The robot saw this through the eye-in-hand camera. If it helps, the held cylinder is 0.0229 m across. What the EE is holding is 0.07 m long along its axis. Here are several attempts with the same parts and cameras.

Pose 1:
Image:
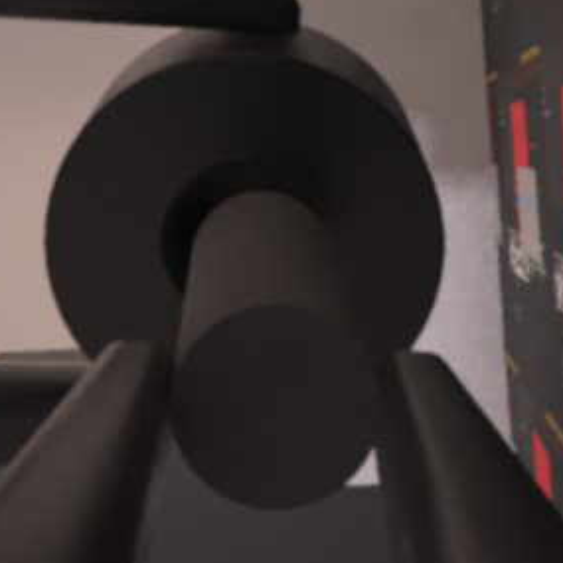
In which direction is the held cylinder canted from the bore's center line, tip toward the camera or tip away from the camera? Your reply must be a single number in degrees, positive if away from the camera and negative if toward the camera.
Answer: 8
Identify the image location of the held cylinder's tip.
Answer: (262, 260)
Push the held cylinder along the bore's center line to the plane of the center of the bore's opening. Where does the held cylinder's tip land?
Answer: (263, 238)

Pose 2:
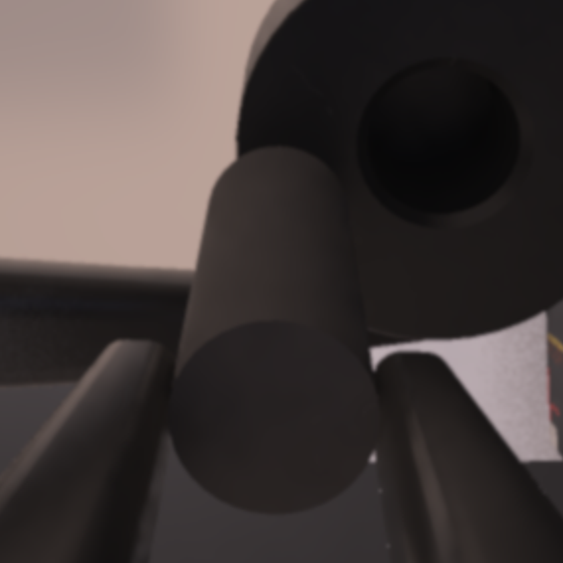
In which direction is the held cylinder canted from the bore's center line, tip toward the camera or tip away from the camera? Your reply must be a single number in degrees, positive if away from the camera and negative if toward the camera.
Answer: 0
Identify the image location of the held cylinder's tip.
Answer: (277, 214)
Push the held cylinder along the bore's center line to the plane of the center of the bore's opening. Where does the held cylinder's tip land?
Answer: (278, 195)

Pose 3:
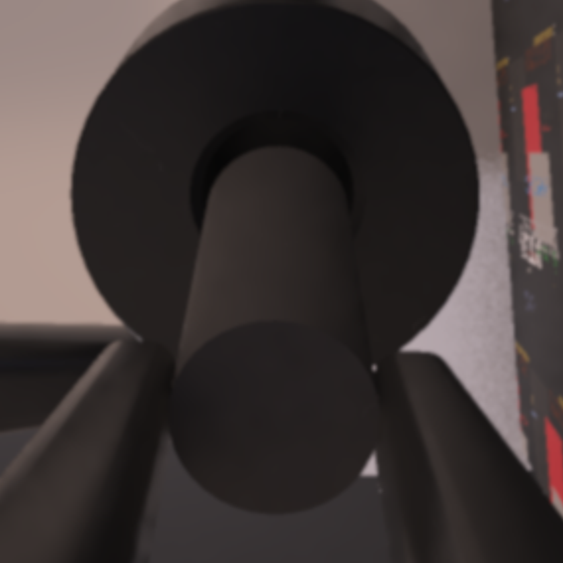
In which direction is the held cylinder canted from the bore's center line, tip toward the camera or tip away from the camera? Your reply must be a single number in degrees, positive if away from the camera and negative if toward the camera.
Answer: 0
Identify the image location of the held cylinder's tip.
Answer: (277, 214)
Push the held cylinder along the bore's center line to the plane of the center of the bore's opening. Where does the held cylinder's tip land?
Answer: (277, 199)

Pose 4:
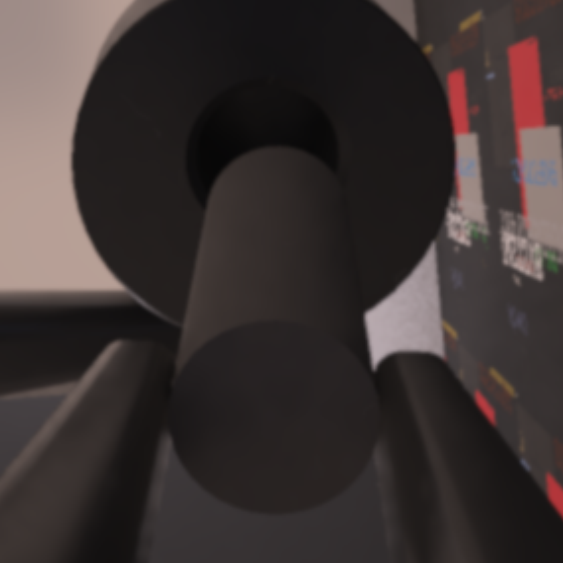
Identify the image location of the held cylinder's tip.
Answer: (277, 214)
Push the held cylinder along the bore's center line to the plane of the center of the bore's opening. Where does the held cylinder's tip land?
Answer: (268, 175)

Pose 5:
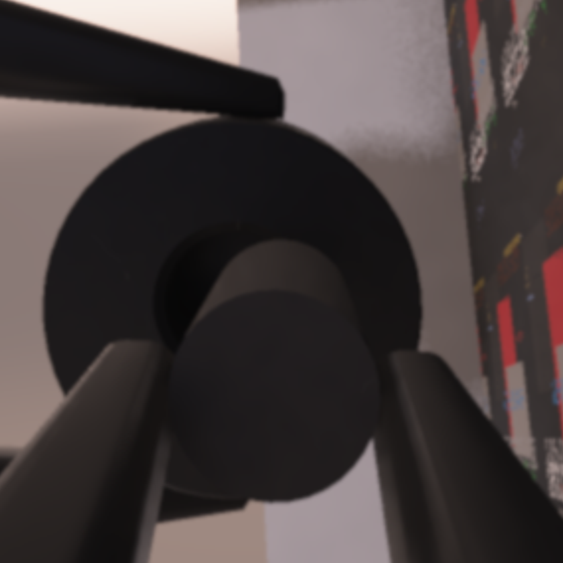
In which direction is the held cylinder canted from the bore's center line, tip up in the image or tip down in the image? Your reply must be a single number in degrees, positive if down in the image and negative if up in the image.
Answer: 3
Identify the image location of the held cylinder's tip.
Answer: (281, 309)
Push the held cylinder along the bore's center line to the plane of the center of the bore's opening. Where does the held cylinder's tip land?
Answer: (280, 288)

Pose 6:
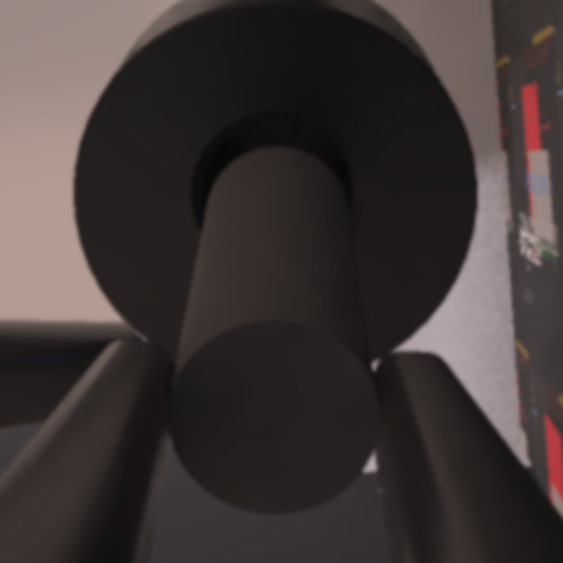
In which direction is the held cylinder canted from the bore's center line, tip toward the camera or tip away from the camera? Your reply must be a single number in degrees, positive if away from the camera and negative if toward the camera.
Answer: 0
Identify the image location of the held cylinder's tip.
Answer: (277, 214)
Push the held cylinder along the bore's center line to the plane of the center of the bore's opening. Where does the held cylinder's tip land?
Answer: (278, 195)

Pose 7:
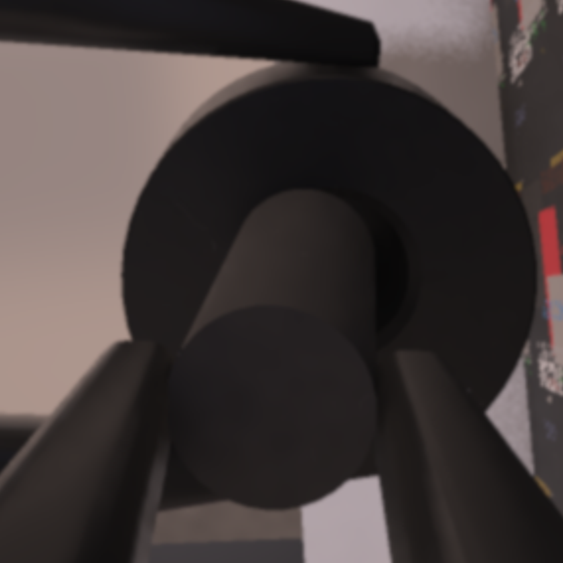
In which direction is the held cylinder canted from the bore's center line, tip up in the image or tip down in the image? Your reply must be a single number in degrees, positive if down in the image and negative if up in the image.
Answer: 0
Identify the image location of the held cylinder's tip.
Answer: (304, 258)
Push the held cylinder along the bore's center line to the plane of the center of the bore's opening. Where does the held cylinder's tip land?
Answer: (304, 253)

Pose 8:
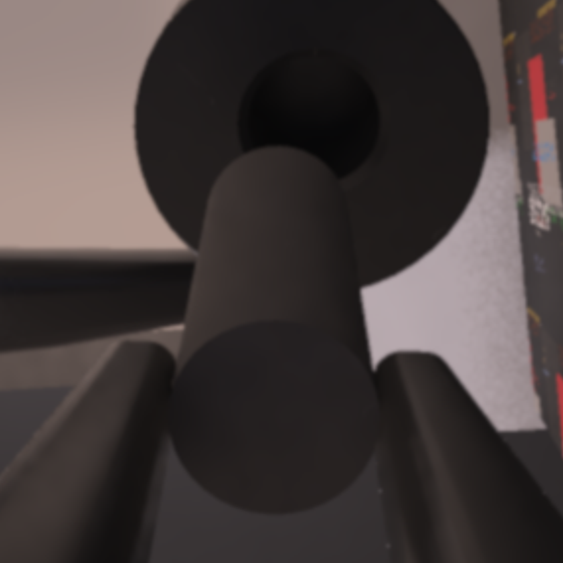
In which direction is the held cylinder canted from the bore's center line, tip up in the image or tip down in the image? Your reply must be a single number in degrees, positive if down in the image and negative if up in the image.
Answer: 0
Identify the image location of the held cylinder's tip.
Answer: (277, 214)
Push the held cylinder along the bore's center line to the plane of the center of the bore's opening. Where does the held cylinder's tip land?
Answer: (279, 146)
